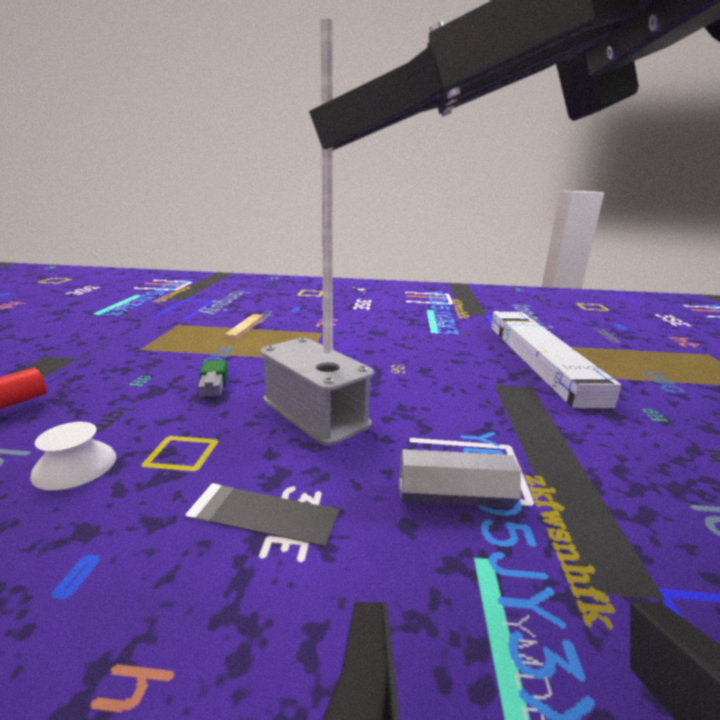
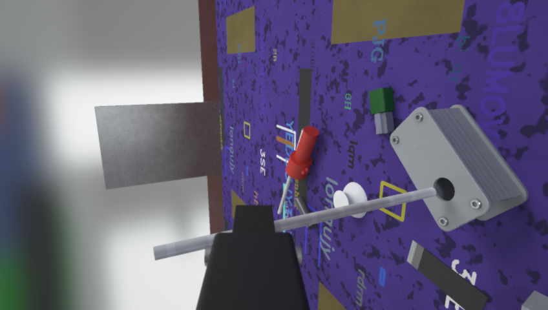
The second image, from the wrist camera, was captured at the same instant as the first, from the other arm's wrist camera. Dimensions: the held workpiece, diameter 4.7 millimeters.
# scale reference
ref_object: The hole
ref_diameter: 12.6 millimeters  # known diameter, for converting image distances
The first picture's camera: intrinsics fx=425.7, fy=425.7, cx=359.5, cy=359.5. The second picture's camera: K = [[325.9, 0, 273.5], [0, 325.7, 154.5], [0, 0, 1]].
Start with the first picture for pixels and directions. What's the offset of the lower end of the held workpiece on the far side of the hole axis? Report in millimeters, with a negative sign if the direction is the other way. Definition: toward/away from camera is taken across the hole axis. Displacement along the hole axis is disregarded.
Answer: 0.0
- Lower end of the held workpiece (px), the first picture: [327, 351]
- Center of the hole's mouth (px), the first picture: [327, 367]
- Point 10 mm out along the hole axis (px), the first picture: [327, 348]
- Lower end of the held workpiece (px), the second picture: [432, 191]
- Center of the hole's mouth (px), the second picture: [443, 189]
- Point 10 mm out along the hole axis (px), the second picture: [430, 192]
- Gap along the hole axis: 8.5 mm
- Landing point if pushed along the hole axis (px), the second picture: [443, 189]
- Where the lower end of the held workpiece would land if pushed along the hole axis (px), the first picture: [327, 367]
